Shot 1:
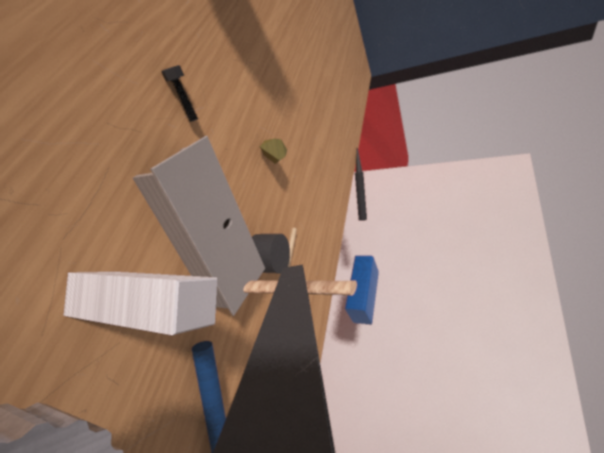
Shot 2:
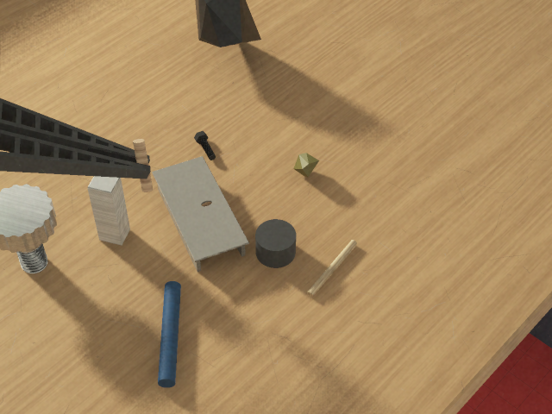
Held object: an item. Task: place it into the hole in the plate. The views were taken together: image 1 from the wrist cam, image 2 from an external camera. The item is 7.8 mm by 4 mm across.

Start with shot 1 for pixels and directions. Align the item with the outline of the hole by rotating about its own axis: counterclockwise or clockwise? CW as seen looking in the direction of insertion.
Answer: Counterclockwise
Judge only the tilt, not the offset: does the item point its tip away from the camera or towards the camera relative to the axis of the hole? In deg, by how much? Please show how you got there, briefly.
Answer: If it were straight, the item would be seen about 54° from end-on
It's seen about 51° from end-on
Its rear end leans 54 - 51 = 3° towards the camera, so its tip points away from the camera
Final answer: Away, 3°
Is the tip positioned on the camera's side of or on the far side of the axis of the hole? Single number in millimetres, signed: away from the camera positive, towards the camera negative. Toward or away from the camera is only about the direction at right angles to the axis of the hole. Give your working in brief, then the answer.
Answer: Shot 1: tip at (249, 286), hole at (227, 223)
Shot 2: tip at (147, 190), hole at (206, 203)
Let g be the gap along the axis, d the offset away from shot 1's camera, and s the offset downward in shot 1
s ≈ 30.8 mm
In shot 1 it looks 7.8 mm out along the axis: 0.77 g + 0.64 d - 0.07 s = 7.8
In shot 2 it looks -40.8 mm across the axis (right is positive): 0.93 d - 0.36 s = -40.8
Solving: g = 39.5 mm, d = -31.9 mm
Final answer: -31.9
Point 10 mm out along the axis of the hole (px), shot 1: (241, 223)
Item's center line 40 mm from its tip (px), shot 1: (336, 287)
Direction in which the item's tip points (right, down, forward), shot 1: [-0.87, 0.08, 0.48]
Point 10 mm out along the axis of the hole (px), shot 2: (205, 194)
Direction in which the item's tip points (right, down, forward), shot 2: [0.03, 0.69, 0.72]
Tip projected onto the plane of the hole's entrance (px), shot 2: (153, 225)
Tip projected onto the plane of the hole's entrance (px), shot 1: (182, 281)
